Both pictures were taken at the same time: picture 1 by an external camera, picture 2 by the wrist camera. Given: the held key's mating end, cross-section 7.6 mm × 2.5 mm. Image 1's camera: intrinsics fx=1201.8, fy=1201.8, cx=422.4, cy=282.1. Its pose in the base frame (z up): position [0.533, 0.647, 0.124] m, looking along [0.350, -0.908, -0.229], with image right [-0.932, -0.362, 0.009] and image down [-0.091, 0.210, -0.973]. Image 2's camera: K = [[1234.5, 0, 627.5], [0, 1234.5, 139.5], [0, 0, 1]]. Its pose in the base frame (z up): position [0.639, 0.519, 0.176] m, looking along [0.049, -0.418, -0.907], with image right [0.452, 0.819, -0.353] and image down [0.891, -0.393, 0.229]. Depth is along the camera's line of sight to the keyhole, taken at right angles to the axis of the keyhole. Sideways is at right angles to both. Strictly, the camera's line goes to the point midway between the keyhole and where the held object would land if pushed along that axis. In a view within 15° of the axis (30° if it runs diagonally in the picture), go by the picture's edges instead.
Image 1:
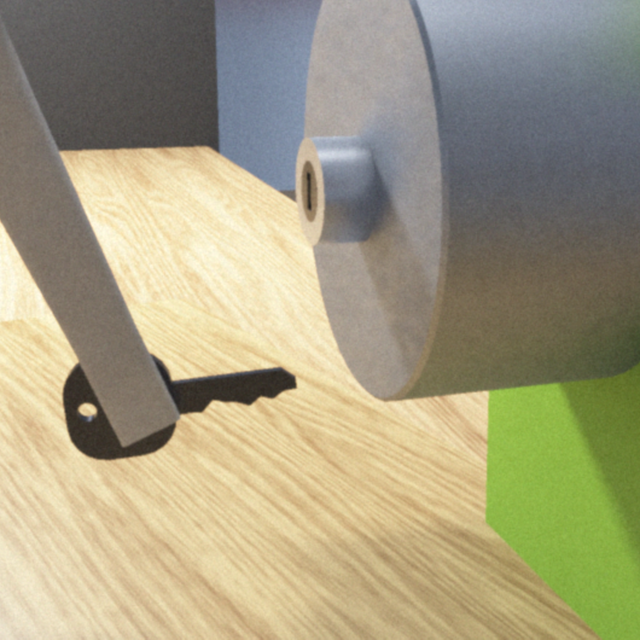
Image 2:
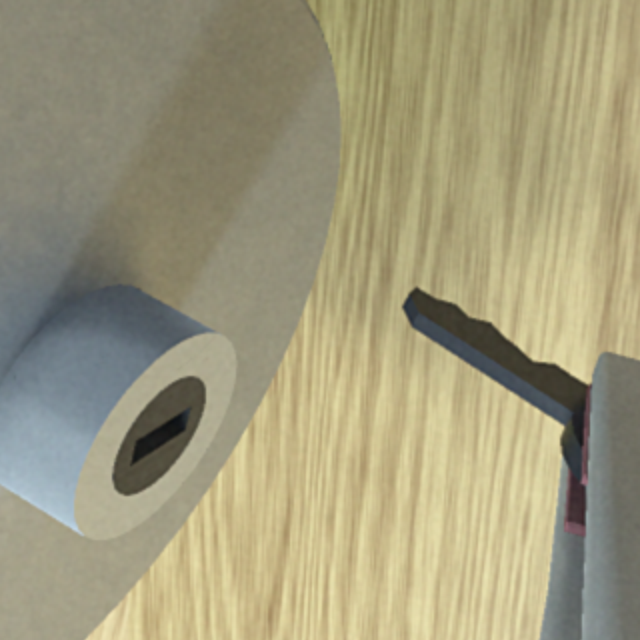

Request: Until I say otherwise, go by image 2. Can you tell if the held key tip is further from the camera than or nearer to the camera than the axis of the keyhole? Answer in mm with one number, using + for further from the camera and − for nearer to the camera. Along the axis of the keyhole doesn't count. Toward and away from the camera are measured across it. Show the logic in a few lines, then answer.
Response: Image 2: tip at [409, 296], keyhole at [161, 435]
Image 1: tip at [296, 382], keyhole at [309, 191]
Let g be the gap along the axis, d the offset away from image 2's camera, and s the offset downward in image 2
s ≈ -27.1 mm
In image 2 it looks 16.7 mm out along the axis: 0.9 g + 0.43 d + 0.05 s = 16.7
In image 1 it looks 42.5 mm across the axis (down is positive): 0.69 d - 0.72 s = 42.5
Solving: g = 4.1 mm, d = 33.3 mm
Answer: 33.3
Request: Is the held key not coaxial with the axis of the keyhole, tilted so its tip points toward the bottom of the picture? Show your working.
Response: Tip at [409, 296]
20 mm back along its center line: [534, 377]
If it were straight, that would be at [537, 363]
The difference has a component of 12.3 px toward the bottom of the picture
At about 7.74 px/mm, that's 12.3 / 7.74 = 1.6 mm
Its rear end leans asin(1.6 / 20) = 5° that way, so its tip points toward the top of the picture
Answer: no
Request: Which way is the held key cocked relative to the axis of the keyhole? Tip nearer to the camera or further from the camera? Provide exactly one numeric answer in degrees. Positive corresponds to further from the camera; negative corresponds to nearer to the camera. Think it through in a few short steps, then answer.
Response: If it were straight, the held key would be seen about 70° from end-on
It's seen about 79° from end-on
Its rear end leans 79 - 70 = 9° further from the camera, so its tip points nearer to the camera
Answer: -9
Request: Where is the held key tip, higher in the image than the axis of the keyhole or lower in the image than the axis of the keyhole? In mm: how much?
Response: higher, 27.1 mm
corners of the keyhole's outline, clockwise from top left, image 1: [307, 171], [311, 173], [311, 211], [307, 209]
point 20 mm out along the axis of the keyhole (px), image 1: [218, 195]
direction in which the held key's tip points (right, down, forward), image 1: [0.98, -0.12, 0.17]
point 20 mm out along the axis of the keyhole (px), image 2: [319, 527]
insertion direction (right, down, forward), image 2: [-0.88, -0.40, 0.24]
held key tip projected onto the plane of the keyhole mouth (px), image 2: [383, 283]
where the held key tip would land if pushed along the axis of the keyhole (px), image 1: [313, 380]
